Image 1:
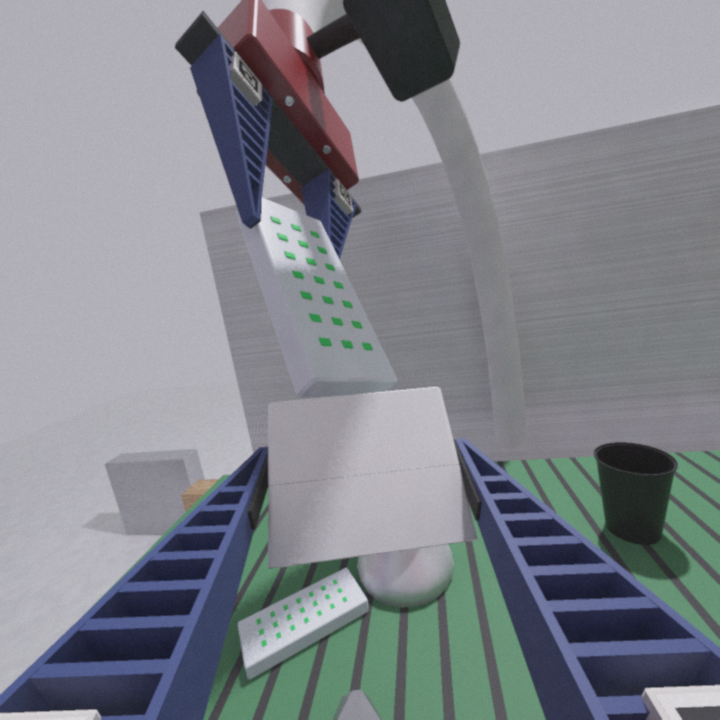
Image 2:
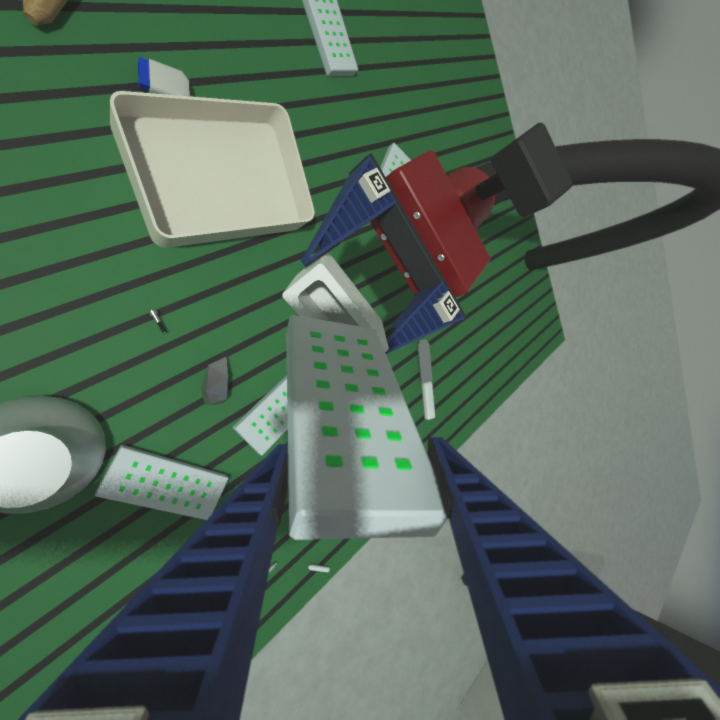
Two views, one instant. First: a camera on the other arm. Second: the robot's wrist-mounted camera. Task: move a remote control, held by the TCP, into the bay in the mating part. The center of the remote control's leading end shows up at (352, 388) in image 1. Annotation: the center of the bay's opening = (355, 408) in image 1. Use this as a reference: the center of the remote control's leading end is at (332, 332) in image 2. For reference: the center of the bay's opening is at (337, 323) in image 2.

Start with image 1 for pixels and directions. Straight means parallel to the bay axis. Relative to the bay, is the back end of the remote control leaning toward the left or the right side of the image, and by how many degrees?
Toward the left side, 15 degrees

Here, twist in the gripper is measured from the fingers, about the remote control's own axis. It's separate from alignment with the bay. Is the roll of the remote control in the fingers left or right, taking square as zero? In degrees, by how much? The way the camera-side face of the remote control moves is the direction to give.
Left, 19°

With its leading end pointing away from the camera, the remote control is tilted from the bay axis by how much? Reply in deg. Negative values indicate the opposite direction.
1

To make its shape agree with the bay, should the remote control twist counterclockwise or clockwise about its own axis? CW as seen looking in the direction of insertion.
Clockwise

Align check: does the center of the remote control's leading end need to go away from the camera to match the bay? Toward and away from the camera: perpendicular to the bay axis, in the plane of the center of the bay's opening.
No

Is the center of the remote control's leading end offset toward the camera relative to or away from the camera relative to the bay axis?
Away

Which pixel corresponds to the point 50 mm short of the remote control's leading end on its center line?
(313, 295)

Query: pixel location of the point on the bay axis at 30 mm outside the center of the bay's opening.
(347, 340)

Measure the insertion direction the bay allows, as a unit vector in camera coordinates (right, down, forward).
[0.12, 0.87, -0.48]

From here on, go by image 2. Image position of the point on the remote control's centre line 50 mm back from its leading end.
(345, 395)

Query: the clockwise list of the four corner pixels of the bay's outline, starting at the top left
(295, 296), (319, 277), (376, 347), (353, 364)

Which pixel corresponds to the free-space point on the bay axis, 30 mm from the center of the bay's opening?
(334, 343)

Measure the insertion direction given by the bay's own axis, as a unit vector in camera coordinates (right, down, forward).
[-0.02, -0.41, 0.91]

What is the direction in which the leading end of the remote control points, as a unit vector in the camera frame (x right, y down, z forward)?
[-0.17, -0.58, 0.80]

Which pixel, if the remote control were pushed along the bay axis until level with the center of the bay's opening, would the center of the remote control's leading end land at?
(332, 326)

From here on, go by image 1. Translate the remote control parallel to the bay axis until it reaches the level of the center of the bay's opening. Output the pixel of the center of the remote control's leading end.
(355, 411)
